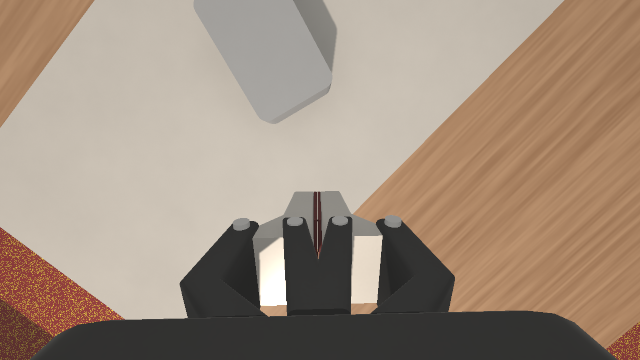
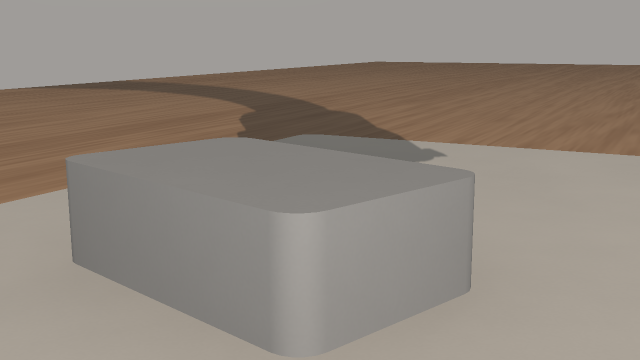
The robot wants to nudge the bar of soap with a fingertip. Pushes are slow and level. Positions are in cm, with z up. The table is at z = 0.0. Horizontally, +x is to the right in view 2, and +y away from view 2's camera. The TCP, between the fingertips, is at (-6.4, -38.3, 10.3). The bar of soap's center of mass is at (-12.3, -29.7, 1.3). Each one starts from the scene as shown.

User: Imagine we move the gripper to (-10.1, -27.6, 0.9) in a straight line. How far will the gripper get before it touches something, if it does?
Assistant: About 11.6 cm

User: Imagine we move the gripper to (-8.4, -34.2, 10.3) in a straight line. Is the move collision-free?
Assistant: Yes.

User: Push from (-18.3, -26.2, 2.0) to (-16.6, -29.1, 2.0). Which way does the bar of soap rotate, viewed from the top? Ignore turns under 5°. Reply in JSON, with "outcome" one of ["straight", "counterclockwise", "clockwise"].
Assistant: {"outcome": "counterclockwise"}

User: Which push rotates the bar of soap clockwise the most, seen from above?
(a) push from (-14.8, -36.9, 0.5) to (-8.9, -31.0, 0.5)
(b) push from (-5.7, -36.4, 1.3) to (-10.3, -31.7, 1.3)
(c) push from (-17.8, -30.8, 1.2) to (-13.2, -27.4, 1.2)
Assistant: (c)

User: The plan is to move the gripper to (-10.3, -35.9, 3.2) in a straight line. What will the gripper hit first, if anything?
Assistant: Nothing

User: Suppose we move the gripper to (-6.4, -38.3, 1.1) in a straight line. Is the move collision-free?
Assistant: Yes

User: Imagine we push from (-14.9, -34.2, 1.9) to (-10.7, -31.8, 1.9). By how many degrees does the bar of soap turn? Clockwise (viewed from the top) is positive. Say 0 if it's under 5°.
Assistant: -36

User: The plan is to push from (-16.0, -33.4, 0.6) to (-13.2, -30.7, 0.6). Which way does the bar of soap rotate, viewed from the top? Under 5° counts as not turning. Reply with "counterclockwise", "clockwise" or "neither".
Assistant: neither

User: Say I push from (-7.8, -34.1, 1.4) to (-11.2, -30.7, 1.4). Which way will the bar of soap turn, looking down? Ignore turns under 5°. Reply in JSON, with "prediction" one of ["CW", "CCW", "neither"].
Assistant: {"prediction": "neither"}

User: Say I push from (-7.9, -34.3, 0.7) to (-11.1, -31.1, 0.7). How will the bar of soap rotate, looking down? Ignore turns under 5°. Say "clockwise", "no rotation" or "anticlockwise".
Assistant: no rotation
